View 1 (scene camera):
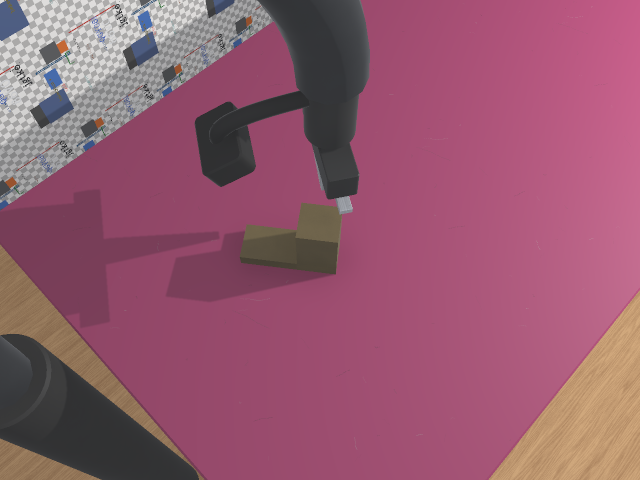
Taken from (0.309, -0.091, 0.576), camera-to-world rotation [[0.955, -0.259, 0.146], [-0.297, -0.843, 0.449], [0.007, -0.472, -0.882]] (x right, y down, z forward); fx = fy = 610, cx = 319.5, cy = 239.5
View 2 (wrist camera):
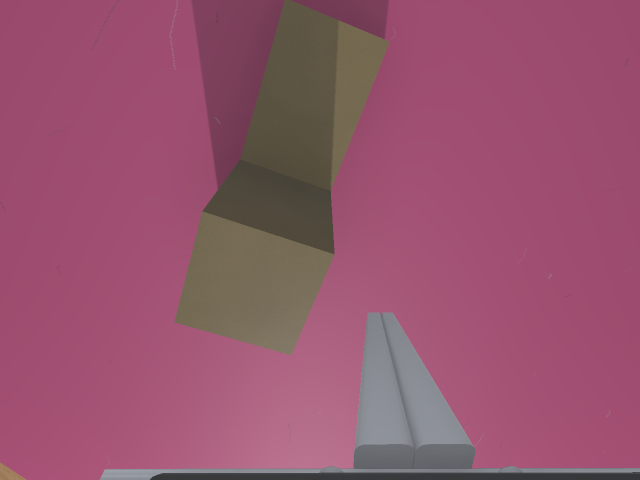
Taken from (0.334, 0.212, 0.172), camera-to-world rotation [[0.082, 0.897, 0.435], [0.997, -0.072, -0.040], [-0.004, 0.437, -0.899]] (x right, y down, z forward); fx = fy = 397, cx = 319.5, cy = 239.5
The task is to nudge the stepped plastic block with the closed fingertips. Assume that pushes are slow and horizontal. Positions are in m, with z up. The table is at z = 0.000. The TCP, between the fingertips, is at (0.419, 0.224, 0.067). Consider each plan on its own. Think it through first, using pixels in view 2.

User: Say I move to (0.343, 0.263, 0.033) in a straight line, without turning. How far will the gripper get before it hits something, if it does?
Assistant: Path of the gripper's tip: (378, 329) to (484, 64)
Height above the table: 0.067 m to 0.033 m
Nothing is in the way.
Answer: All the way

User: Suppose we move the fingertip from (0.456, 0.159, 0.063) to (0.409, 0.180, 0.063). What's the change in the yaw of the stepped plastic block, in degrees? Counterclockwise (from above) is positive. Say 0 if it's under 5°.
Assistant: Center of mass: (275, 207)
Path: (210, 409) to (245, 305)
The line of the push goes through the center of mass.
That leaves almost no lever to turn it.
Answer: 0
